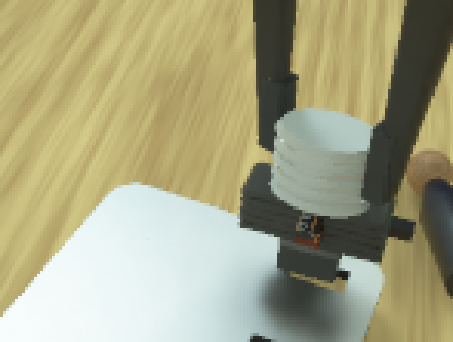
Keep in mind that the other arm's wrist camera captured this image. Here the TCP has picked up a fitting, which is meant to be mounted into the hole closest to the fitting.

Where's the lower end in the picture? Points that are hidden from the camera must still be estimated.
(308, 266)
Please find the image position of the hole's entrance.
(318, 272)
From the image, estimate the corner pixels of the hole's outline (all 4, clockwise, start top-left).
(294, 253), (351, 272), (342, 293), (283, 273)
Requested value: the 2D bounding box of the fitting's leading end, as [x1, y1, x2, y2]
[277, 250, 338, 283]
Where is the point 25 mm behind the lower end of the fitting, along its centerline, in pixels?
(317, 207)
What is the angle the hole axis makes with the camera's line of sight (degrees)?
43
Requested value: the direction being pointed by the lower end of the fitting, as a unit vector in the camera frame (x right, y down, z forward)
[-0.11, 0.77, 0.63]
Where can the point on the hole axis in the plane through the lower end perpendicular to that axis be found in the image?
(318, 269)
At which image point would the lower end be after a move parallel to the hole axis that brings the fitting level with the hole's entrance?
(307, 270)
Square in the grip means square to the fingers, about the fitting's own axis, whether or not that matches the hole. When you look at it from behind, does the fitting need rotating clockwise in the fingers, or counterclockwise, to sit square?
clockwise
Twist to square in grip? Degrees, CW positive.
+20°
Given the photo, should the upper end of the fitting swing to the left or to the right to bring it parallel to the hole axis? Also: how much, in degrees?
0 degrees
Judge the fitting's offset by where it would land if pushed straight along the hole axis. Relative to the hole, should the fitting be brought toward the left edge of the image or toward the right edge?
It should be brought toward the right edge.
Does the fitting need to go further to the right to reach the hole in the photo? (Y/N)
Y
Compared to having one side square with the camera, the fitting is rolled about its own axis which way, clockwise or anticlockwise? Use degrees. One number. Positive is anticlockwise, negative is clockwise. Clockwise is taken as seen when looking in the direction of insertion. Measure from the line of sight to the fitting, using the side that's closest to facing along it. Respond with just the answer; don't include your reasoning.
-8
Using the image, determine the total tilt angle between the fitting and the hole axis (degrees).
1
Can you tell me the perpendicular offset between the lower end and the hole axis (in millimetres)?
3
